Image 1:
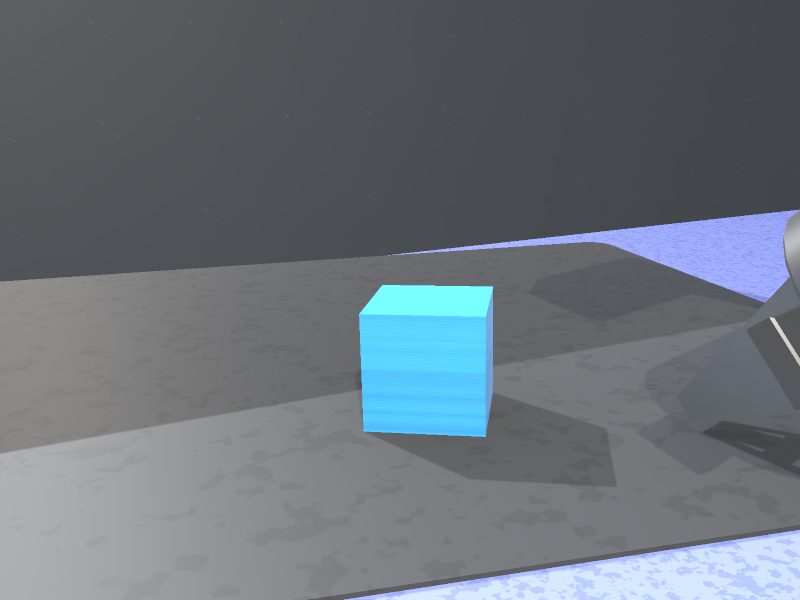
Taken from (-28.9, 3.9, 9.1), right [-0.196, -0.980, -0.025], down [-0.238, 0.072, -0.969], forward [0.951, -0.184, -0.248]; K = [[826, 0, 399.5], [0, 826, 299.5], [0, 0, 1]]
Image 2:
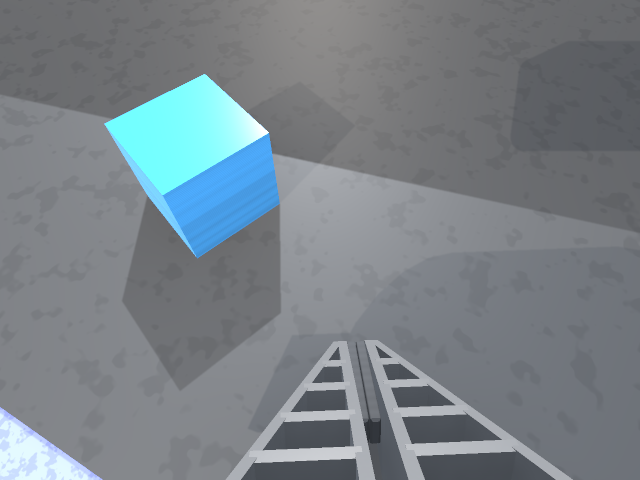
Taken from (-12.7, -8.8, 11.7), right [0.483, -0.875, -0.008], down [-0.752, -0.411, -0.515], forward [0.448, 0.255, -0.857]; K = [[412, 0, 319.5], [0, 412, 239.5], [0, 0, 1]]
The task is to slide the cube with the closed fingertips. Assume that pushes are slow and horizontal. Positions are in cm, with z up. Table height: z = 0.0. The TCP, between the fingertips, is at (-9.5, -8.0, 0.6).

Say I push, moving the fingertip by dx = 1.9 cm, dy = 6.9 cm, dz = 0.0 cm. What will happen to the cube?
It slides, and turns clockwise by about 30° (seen from above).

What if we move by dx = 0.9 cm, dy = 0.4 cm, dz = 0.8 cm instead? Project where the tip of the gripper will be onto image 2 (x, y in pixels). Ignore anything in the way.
(358, 304)
